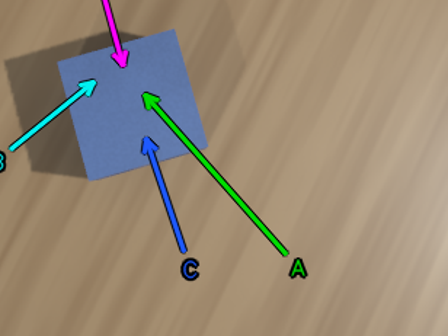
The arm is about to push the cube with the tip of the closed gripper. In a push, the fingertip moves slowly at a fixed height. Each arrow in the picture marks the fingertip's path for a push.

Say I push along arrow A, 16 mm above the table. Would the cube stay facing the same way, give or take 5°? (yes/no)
no
